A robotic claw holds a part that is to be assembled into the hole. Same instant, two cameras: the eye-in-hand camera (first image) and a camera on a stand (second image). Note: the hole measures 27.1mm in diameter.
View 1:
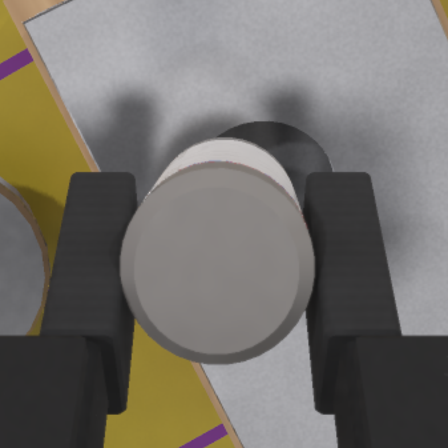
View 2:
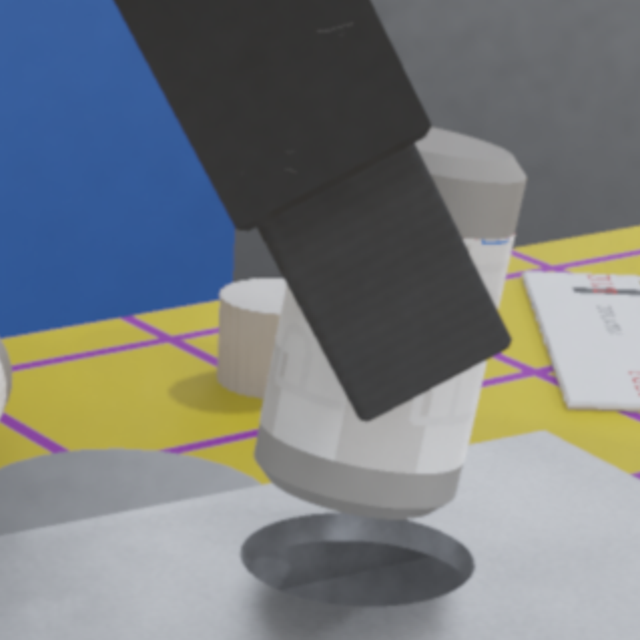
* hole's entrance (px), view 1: (262, 195)
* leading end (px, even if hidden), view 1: (225, 206)
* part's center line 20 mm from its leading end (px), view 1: (221, 231)
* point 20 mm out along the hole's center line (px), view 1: (274, 237)
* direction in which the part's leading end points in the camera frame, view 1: [0.03, 0.03, 1.00]
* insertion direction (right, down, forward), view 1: [-0.04, -0.13, 0.99]
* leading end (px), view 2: (351, 489)
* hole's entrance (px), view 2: (357, 557)
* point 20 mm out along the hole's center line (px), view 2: (367, 393)
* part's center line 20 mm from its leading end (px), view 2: (386, 324)
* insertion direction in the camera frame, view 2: [-0.05, 0.92, 0.39]
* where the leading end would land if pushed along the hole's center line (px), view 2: (349, 533)
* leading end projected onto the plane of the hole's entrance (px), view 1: (224, 195)
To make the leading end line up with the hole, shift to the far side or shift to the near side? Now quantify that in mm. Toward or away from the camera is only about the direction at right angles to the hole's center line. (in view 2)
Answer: 7 mm to the near side
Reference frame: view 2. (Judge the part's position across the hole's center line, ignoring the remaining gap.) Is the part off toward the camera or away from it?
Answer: away
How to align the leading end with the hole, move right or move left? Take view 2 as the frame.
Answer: right
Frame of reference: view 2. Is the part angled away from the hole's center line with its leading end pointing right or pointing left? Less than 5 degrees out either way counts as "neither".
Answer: left
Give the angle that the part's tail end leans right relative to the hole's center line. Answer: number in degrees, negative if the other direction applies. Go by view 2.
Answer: 8.1
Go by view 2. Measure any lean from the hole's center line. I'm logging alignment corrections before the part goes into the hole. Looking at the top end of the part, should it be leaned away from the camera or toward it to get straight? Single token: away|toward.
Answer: toward
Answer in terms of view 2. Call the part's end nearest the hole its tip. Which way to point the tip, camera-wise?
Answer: Away from the camera.
